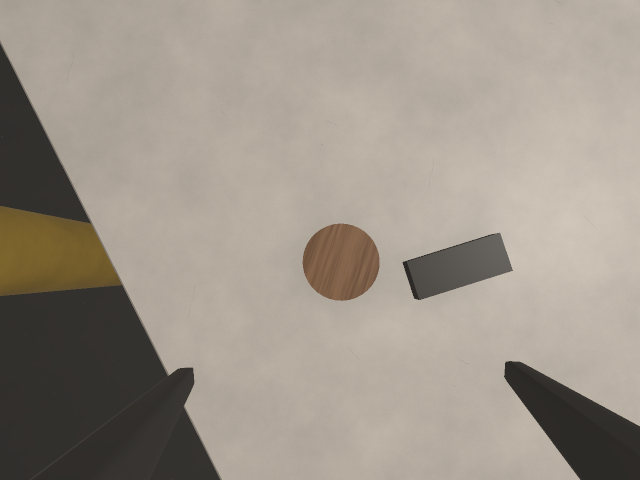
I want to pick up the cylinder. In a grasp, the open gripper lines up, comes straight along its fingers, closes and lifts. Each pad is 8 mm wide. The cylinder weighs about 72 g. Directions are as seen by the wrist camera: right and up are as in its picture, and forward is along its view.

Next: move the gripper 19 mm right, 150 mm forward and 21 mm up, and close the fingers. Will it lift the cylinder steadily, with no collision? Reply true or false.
true

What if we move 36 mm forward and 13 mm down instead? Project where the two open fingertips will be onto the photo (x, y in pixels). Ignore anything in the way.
[221, 376] and [464, 371]

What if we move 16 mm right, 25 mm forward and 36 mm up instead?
[254, 263] and [515, 259]

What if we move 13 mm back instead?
[180, 390] and [524, 383]

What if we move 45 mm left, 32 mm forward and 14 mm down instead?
[110, 382] and [360, 377]

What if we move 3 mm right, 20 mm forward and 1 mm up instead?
[219, 355] and [489, 350]

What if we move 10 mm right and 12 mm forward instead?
[233, 364] and [517, 358]
